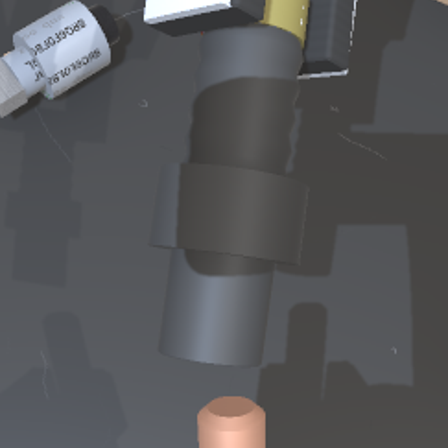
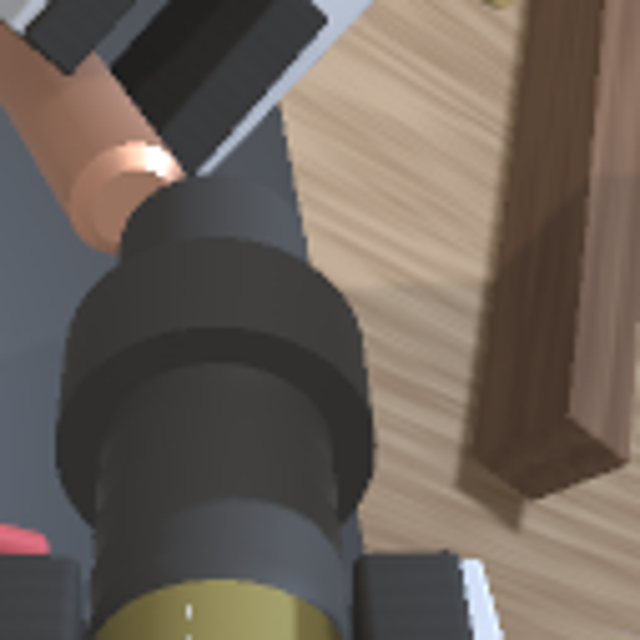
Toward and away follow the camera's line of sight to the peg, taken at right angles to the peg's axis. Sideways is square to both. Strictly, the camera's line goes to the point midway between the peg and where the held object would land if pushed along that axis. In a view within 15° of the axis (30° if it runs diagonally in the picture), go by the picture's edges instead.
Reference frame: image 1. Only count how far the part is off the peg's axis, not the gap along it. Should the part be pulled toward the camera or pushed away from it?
pushed

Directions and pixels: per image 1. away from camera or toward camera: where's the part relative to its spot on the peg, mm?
toward camera, 3 mm

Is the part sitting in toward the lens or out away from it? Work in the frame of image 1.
in

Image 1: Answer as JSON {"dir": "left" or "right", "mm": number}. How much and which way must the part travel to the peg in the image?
{"dir": "right", "mm": 4}

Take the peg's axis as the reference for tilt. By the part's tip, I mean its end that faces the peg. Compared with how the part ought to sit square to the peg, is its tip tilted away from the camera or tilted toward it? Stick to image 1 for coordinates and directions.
Toward it

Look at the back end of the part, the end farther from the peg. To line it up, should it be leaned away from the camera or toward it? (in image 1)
Toward it

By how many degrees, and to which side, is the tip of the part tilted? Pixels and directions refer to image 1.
10° to the left

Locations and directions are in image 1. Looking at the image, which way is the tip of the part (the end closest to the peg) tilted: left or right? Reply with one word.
left
